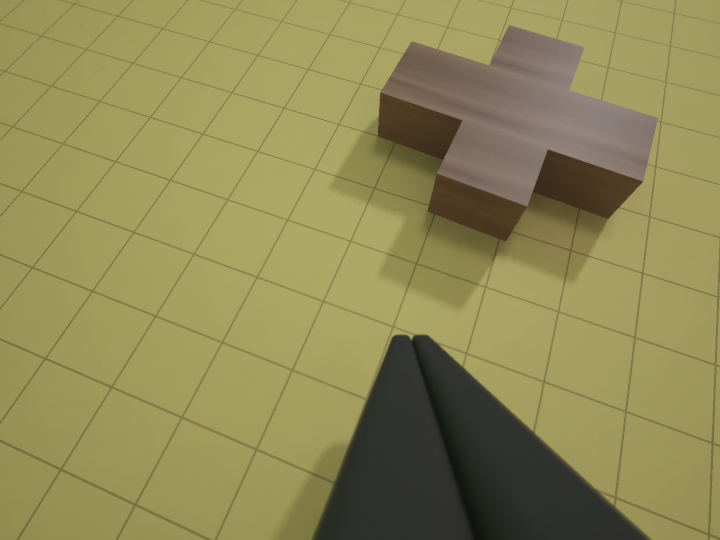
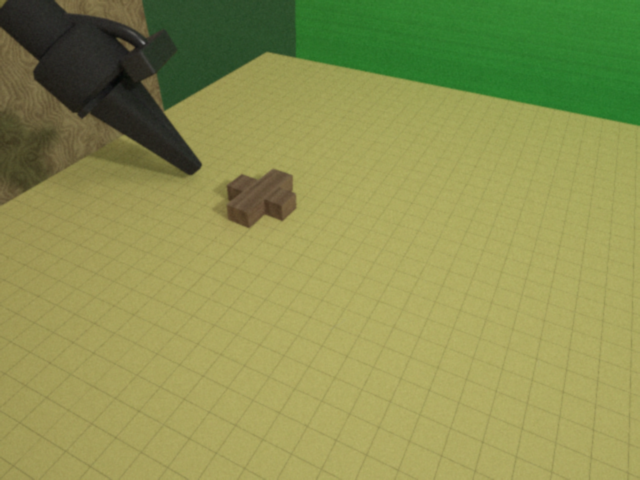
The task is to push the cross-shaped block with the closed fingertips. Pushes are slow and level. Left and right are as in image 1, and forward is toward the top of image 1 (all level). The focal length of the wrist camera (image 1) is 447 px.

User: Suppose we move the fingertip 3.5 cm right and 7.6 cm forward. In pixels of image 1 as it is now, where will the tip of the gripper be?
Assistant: [509, 122]

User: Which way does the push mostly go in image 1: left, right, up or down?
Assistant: up

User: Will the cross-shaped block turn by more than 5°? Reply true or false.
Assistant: false
